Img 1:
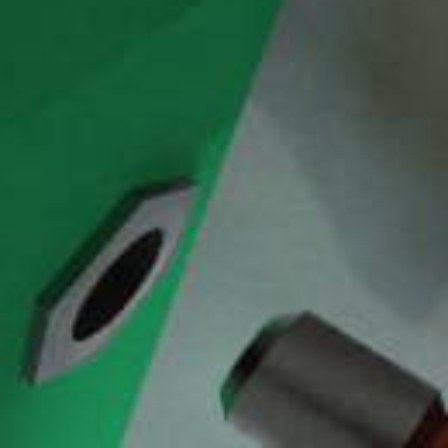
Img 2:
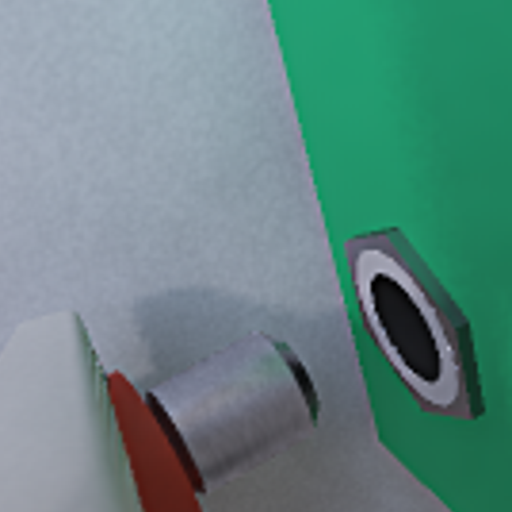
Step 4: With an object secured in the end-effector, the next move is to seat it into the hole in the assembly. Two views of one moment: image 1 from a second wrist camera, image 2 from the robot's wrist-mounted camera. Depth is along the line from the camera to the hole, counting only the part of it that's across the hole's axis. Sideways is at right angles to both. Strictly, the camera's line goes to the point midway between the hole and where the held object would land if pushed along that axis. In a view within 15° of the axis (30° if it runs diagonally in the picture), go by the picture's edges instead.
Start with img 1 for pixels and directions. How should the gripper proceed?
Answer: Shift the object 0.0014 m down in the image and 0.0009 m towards the camera. Then push it straight in.
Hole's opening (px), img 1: [118, 285]
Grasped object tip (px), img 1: [249, 355]
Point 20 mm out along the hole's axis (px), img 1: [354, 443]
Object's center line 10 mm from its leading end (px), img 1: [370, 431]
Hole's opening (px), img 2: [405, 328]
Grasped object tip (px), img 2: [296, 376]
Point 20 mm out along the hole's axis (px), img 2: [210, 437]
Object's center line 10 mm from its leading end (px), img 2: [199, 430]
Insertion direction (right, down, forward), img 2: [0.87, -0.48, 0.09]
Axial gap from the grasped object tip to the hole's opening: 0.0104 m
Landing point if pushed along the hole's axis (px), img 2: [395, 320]
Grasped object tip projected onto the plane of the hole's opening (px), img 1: [132, 272]
